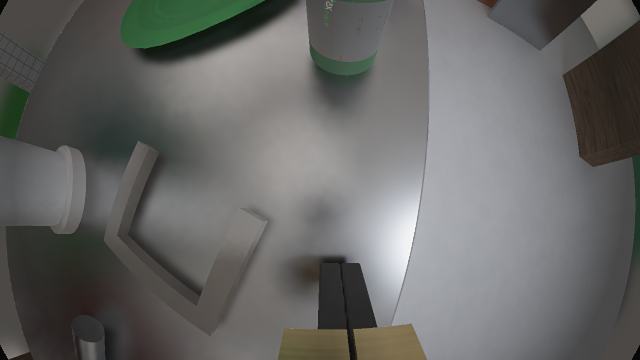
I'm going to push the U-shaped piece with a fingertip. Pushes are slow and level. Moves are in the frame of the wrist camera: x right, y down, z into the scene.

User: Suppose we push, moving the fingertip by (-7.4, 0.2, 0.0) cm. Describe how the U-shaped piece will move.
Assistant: It slides along with almost no turn.

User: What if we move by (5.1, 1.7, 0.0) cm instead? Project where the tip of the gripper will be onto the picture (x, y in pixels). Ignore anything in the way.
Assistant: (423, 290)

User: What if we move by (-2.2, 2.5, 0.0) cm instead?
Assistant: (299, 309)

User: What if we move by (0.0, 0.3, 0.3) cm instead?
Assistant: (338, 275)
